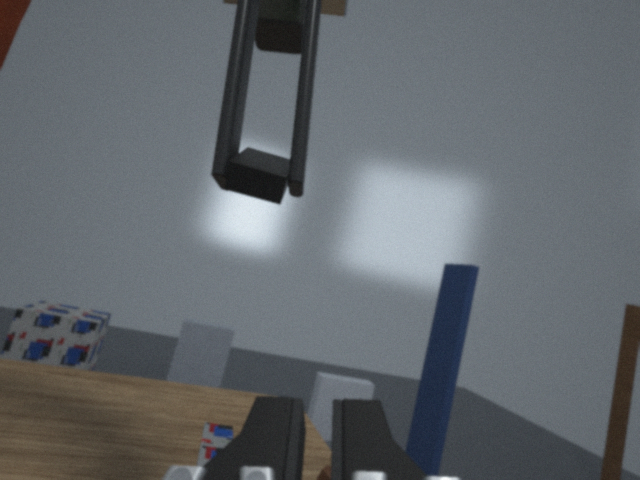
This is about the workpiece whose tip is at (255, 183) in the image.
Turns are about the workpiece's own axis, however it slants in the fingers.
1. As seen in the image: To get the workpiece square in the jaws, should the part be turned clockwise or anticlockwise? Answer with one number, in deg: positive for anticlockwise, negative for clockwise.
10.7
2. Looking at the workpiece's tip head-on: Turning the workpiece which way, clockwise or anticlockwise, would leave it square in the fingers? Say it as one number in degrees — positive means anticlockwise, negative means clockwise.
10.7
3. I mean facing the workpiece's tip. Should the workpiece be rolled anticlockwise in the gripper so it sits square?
Yes
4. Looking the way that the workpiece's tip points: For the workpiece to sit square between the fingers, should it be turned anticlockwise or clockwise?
Clockwise
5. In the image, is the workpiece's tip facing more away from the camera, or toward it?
Toward
